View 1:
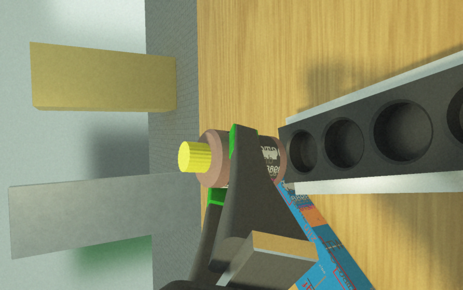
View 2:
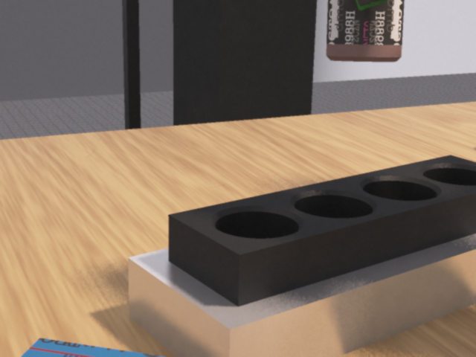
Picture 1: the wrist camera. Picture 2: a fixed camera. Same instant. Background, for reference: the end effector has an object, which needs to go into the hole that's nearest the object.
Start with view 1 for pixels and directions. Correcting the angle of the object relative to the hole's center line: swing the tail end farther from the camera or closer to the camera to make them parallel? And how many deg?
farther, 3°

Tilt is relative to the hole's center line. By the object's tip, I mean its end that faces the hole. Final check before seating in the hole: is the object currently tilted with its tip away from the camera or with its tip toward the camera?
It is tilted with its tip 3° away from the camera.

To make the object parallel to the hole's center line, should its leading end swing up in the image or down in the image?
up

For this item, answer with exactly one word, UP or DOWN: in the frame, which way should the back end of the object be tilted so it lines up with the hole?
DOWN

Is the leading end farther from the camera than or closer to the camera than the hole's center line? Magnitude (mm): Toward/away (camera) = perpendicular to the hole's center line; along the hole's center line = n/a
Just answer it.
closer, 3.9 mm
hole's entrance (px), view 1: (340, 144)
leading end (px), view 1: (271, 162)
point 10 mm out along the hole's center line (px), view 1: (331, 144)
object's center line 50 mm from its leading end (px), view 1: (197, 157)
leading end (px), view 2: (363, 61)
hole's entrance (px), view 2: (333, 203)
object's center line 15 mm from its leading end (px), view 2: (364, 25)
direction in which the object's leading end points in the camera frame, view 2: [-0.02, 0.98, 0.18]
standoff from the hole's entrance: 66.2 mm
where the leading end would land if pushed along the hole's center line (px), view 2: (352, 207)
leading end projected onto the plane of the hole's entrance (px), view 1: (346, 156)
